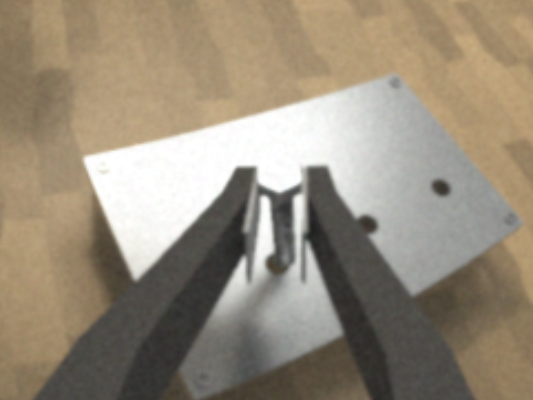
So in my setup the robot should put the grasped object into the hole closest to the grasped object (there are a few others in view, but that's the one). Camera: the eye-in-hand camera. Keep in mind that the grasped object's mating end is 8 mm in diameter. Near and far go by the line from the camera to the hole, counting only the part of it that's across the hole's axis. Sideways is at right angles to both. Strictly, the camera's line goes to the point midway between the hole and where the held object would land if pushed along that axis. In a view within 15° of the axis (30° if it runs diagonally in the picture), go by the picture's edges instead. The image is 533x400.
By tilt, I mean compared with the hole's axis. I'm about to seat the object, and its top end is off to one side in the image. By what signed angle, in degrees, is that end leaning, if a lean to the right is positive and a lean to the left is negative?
-15°

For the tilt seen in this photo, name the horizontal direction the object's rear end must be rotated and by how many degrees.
Right, 15°

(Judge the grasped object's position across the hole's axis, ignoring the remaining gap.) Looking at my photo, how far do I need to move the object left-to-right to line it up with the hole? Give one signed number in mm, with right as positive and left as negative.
-2 mm
